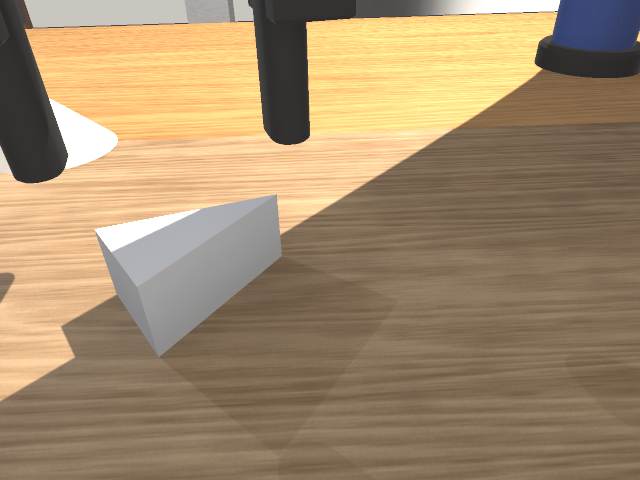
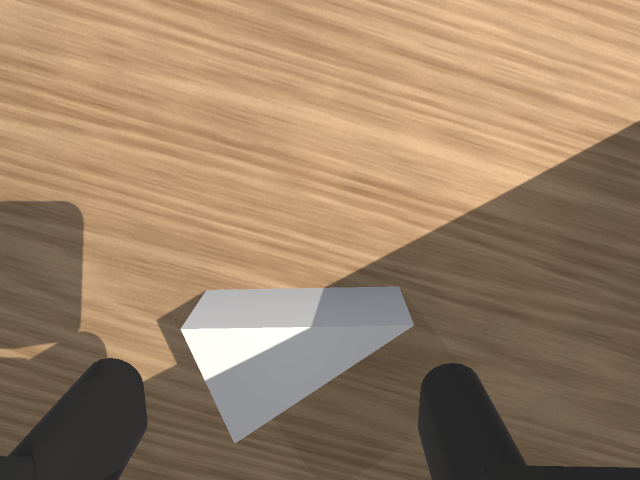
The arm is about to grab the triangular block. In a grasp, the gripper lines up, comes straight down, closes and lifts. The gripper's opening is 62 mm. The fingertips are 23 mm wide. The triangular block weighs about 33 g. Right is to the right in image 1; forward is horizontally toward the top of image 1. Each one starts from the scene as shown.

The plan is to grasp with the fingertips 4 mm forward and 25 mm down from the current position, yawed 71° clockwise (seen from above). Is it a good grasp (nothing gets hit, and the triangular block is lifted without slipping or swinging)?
No

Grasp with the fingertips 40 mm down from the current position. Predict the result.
A finger hits the triangular block on the way in.

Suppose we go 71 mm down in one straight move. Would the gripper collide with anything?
Yes
